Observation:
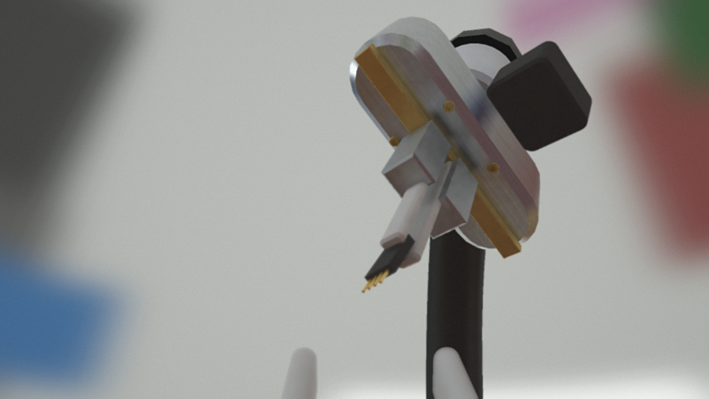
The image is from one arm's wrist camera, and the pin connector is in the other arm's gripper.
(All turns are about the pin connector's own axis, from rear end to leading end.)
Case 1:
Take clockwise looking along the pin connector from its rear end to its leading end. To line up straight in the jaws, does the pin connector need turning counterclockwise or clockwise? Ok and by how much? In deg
Counterclockwise, 5°
